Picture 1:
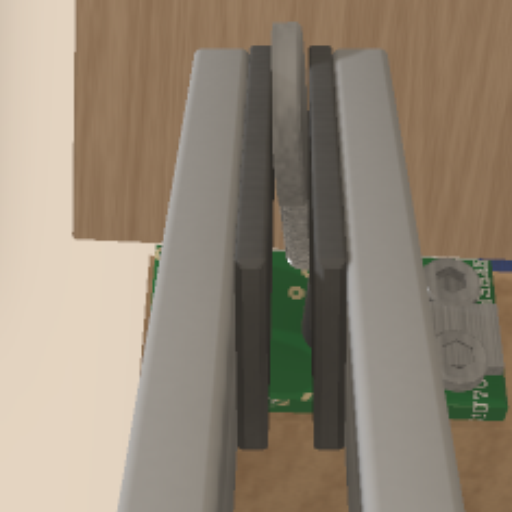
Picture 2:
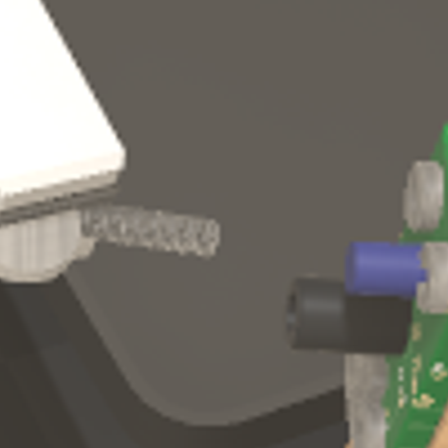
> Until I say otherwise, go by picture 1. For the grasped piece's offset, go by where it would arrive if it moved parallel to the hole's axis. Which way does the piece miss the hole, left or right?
left

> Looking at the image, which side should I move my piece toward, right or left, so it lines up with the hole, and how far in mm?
Right, 4.4 mm

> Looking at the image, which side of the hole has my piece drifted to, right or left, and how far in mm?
Left, 4.4 mm

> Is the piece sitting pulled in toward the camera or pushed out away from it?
Pulled in toward the camera, 5.9 mm.

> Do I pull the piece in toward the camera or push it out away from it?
Push it out away from the camera, 5.9 mm.

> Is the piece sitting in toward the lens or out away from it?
in

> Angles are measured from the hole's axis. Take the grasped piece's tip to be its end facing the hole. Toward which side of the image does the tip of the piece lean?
Right

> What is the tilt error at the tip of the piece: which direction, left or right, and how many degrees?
Right, 9°
